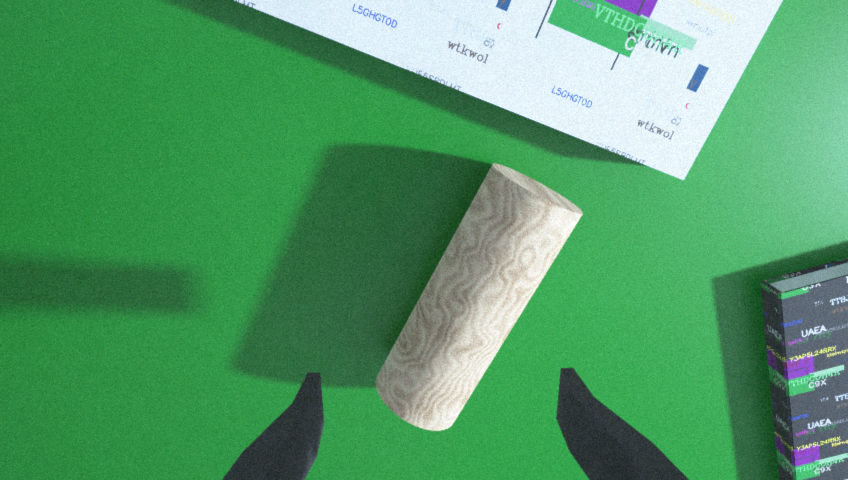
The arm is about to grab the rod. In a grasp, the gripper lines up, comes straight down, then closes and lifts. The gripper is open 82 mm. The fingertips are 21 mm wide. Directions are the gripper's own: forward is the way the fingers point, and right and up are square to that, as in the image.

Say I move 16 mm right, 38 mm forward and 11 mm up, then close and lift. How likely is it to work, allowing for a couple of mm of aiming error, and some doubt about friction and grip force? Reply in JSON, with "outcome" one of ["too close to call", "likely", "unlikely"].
{"outcome": "unlikely"}

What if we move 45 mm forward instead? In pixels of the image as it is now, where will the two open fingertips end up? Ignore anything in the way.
(337, 333) and (531, 330)

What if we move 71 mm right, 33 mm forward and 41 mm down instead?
(504, 429) and (692, 425)
